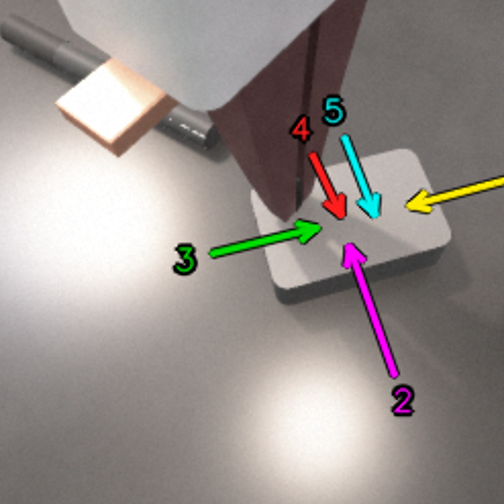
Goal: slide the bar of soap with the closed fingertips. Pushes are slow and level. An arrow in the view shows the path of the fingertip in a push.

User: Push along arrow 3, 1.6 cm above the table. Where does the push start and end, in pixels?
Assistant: From (212, 253) to (316, 228)

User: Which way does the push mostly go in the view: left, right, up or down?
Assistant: right

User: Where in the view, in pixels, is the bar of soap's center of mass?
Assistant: (347, 225)

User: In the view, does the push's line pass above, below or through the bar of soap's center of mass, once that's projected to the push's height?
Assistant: Through it

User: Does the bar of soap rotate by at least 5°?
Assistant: No.
